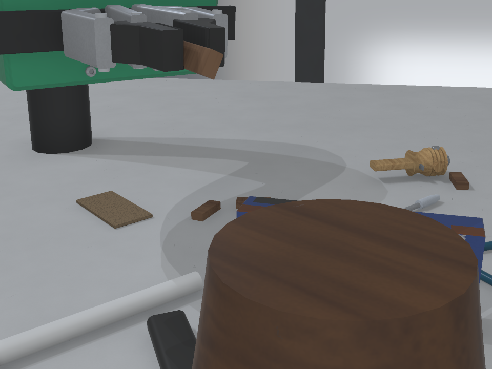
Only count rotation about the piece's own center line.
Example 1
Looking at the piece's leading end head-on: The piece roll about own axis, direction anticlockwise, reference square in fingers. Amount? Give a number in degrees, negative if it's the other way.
-24
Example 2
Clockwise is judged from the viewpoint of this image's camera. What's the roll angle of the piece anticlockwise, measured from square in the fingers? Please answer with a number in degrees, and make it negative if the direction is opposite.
-24
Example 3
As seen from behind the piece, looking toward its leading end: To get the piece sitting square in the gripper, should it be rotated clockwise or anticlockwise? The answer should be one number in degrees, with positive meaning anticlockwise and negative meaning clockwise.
-24
